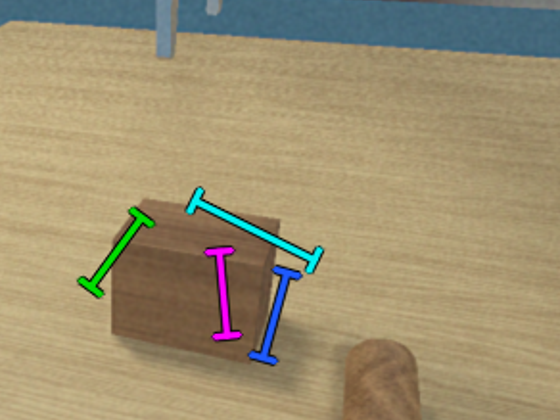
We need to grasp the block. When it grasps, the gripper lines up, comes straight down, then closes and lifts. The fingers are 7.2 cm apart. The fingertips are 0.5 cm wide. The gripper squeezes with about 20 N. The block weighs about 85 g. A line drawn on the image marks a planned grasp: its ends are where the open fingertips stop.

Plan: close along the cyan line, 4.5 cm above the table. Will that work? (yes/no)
no
